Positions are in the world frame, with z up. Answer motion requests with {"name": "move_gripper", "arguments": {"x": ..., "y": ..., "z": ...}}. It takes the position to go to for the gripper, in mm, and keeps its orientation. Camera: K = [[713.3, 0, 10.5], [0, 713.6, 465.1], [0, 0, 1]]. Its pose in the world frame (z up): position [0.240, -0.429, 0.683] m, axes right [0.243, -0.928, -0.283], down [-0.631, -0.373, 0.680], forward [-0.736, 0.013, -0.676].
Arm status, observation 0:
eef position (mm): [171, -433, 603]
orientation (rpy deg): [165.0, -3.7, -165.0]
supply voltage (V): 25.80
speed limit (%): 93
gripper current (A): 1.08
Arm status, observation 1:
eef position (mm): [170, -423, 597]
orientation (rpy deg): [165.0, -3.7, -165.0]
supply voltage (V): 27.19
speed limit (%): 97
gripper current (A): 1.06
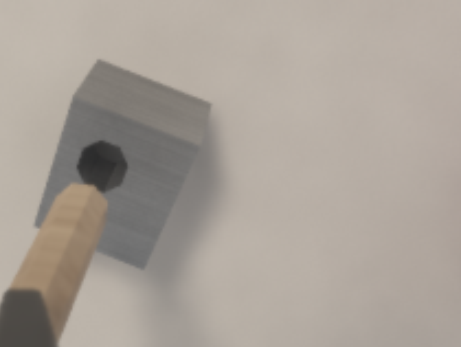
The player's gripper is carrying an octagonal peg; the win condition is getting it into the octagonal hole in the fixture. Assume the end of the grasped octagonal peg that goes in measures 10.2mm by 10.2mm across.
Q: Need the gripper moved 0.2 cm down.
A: {"name": "move_gripper", "arguments": {"x": 170, "y": -423, "z": 595}}
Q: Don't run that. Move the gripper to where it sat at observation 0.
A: {"name": "move_gripper", "arguments": {"x": 171, "y": -433, "z": 603}}
